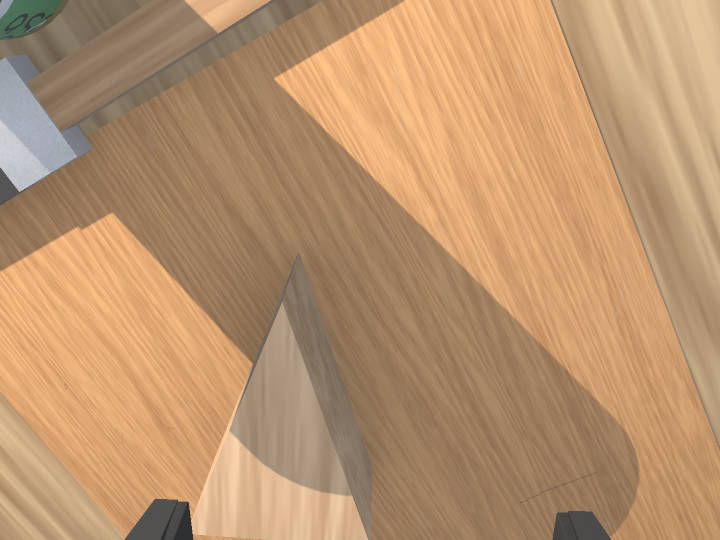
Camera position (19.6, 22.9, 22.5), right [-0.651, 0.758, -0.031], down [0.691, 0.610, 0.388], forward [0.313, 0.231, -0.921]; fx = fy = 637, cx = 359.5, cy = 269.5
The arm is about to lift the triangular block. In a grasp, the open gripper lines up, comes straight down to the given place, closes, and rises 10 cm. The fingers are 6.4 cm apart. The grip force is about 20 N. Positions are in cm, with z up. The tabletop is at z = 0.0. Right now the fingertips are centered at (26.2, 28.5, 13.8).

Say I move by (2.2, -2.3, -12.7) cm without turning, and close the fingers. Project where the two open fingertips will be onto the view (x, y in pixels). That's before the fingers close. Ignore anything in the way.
(200, 262) and (376, 265)

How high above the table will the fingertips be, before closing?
1.1 cm

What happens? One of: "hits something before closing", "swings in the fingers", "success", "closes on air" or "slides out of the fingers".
success
